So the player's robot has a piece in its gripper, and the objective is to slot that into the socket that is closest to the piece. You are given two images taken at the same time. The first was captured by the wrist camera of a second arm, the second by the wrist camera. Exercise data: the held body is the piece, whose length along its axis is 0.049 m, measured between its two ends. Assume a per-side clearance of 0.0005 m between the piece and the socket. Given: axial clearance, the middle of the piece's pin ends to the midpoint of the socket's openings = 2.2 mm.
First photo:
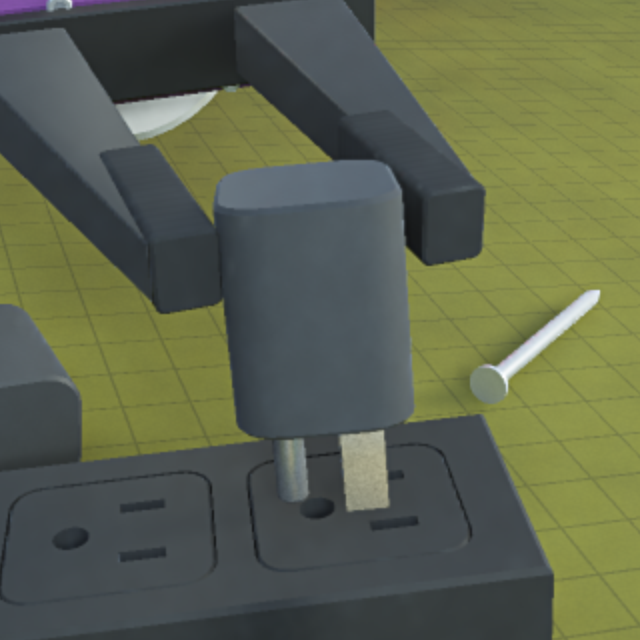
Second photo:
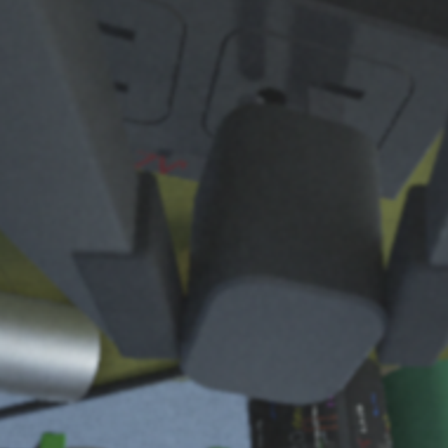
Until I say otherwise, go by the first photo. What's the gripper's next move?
Swing the piece's tail end 9.8° towards the camera, pivoting on its tip. Twist it 3.5° counterclockwise, as seen from its tail end. Shift the piece 3.5 mm right. Then push it straight in.
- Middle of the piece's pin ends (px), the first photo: (331,494)
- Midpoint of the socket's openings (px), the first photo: (354,503)
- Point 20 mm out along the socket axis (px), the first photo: (347,392)
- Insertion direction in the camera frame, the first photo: [0.08, 0.86, 0.50]
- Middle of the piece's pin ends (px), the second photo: (284,112)
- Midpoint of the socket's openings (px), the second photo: (304,107)
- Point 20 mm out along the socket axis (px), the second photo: (297,206)
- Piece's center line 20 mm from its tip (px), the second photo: (282,201)
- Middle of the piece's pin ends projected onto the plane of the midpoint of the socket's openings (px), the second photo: (284,102)
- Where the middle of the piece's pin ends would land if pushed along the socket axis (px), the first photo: (332,505)
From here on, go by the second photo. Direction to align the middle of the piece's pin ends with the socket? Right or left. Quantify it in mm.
3.4 mm right
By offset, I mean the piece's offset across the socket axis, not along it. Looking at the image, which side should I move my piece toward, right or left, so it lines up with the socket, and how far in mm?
Right, 3.4 mm
